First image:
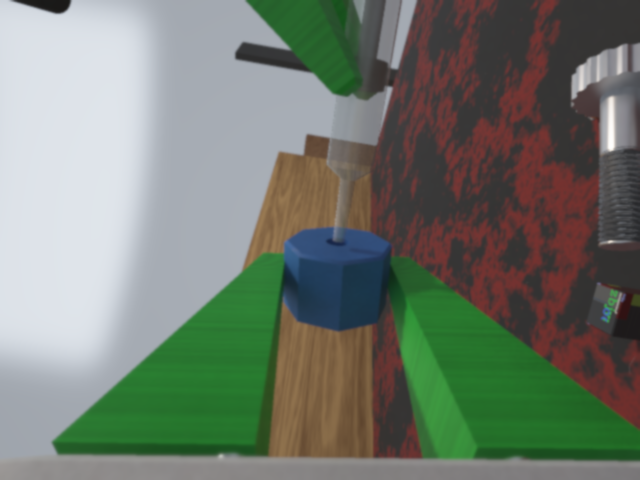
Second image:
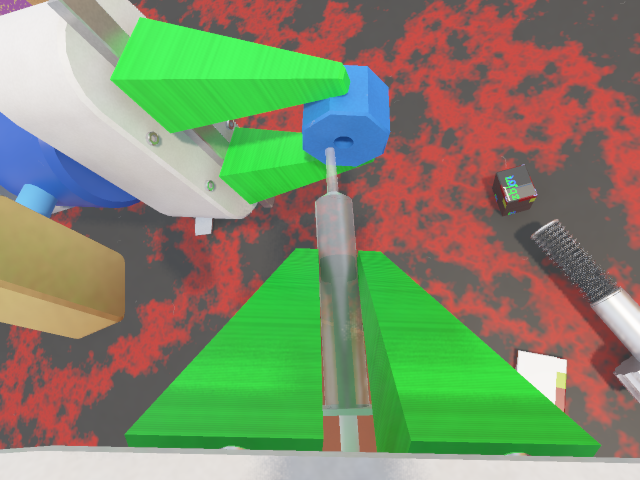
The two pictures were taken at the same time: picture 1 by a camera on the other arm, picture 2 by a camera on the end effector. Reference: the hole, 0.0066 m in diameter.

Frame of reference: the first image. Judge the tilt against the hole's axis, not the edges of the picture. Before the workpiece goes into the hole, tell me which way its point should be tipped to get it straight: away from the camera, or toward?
Away

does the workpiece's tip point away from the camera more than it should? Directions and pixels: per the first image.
no

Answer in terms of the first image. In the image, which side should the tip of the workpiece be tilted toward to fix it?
Right

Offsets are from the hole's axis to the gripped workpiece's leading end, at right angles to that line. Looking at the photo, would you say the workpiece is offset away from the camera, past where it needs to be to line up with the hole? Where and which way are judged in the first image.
No

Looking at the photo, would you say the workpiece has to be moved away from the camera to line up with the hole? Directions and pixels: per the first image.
Yes

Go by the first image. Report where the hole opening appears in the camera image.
(337, 241)

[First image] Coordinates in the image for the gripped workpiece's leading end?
(338, 240)

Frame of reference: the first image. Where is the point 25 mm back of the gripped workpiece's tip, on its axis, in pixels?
(353, 145)

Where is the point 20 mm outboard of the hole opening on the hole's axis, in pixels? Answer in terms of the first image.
(342, 170)

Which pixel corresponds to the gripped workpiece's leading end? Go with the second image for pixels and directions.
(330, 149)

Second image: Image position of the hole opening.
(343, 142)

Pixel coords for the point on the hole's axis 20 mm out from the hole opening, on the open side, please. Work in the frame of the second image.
(342, 195)

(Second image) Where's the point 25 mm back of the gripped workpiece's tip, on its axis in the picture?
(334, 218)

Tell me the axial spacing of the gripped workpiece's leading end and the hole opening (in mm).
2 mm

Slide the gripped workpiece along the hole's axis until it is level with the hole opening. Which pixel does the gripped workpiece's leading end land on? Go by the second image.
(330, 144)

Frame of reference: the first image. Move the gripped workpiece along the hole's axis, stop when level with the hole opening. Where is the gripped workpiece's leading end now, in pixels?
(338, 247)
